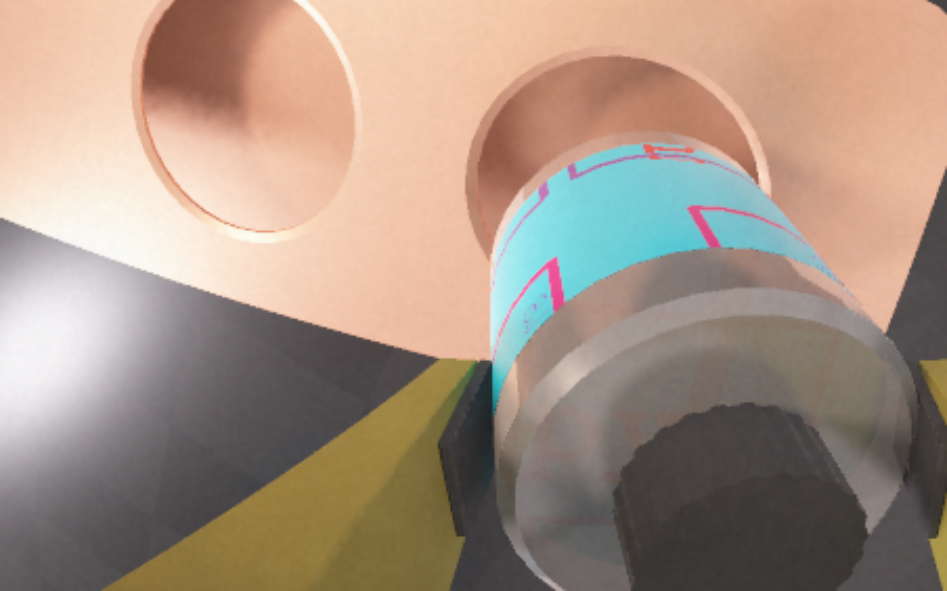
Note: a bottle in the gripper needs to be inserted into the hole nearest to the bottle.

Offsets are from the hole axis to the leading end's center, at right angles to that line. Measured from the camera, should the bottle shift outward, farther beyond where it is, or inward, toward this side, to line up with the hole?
Inward

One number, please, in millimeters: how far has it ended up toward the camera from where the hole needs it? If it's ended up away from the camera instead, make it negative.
-5 mm

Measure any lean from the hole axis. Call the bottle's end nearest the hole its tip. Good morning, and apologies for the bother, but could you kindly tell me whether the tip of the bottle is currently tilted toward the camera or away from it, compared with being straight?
Away

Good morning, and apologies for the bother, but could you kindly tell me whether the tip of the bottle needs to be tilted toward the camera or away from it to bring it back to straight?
Toward

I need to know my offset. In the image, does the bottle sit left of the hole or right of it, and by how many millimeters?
Right of it, 7 mm

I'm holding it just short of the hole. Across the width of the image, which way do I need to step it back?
To the left.

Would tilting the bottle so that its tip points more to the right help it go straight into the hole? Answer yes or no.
yes
